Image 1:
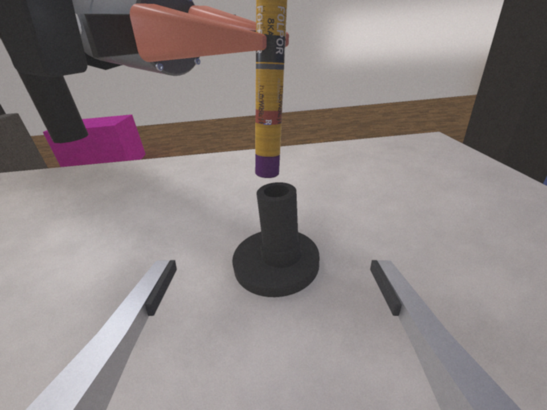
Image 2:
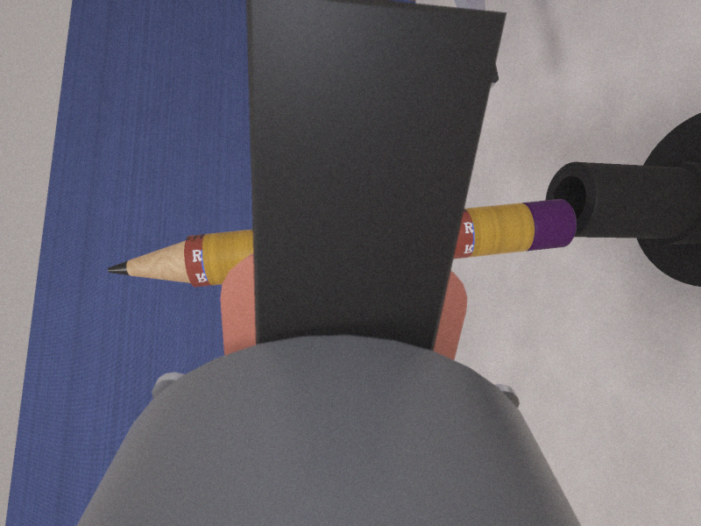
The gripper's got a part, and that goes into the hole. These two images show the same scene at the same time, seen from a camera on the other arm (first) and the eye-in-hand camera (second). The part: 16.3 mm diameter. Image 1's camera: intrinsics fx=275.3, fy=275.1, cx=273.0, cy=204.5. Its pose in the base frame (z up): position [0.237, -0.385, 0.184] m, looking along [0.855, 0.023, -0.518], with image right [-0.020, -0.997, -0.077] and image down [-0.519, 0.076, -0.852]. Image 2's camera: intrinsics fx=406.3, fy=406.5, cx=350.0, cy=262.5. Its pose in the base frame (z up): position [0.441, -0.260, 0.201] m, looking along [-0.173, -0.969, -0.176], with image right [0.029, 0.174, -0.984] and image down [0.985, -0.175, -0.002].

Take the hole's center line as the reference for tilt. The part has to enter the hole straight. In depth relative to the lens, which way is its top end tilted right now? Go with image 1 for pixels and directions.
Away from the lens
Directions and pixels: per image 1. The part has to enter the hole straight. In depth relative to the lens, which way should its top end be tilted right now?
Toward the lens
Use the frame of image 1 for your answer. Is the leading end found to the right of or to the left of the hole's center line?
Left
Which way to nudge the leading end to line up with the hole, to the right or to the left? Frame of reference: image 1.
Right
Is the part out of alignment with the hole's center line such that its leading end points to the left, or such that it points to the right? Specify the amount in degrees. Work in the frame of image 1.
Left, 7°
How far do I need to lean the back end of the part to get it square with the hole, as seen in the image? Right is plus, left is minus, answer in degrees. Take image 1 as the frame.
-7°
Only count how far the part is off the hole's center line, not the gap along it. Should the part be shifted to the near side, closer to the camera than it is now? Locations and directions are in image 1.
Yes
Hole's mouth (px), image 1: (276, 191)
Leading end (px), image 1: (267, 174)
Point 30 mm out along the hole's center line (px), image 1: (272, 147)
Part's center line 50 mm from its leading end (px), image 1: (269, 95)
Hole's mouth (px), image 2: (568, 199)
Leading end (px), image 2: (563, 222)
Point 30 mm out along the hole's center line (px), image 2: (491, 197)
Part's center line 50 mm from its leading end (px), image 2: (418, 238)
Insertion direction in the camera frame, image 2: [0.98, 0.00, 0.18]
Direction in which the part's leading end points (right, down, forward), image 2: [0.99, -0.11, 0.08]
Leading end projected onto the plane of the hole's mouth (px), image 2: (583, 223)
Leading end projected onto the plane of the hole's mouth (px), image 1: (268, 184)
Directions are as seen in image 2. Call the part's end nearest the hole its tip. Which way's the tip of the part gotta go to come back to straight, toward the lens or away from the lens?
Away
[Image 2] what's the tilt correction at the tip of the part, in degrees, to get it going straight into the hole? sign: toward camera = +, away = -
-5°
